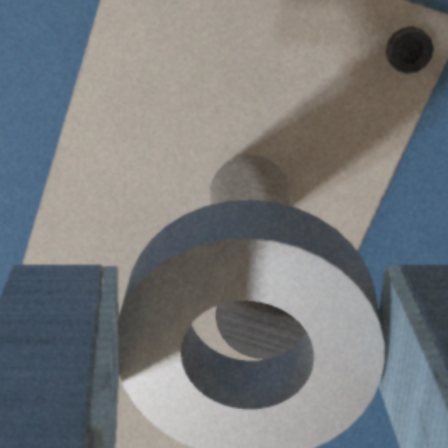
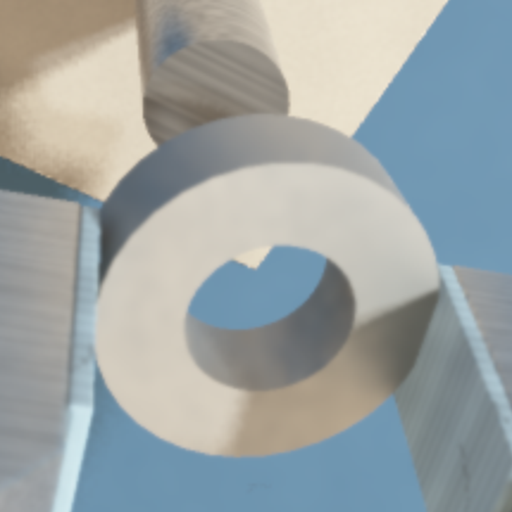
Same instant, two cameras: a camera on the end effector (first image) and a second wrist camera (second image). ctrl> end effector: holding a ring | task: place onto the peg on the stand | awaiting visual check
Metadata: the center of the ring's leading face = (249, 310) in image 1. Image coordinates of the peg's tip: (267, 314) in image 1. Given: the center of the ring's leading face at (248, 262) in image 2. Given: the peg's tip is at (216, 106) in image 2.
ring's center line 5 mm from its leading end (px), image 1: (247, 340)
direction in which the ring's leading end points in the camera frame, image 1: [0.12, -0.49, 0.87]
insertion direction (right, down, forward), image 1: [0.04, -0.42, 0.91]
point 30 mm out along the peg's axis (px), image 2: (263, 362)
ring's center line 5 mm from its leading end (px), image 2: (263, 300)
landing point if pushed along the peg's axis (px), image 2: (233, 183)
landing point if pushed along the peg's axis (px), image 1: (243, 260)
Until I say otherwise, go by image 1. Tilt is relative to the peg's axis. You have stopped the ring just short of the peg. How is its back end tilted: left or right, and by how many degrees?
Left, 5.4°
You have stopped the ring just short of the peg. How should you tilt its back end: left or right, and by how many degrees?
Right, 5.4°
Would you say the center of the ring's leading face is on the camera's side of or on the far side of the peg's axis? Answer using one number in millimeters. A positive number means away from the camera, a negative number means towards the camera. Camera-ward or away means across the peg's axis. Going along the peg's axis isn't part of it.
-6.8
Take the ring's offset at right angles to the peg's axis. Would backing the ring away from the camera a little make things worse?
No
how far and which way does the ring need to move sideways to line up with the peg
1.7 mm right
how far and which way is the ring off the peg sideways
1.7 mm left
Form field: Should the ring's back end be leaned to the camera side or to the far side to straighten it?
The back end should be leaned 3.5° to the camera side.
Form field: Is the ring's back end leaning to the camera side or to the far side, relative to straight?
The back end leans 3.5° to the far side.
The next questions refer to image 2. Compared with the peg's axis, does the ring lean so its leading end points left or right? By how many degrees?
6.0° left
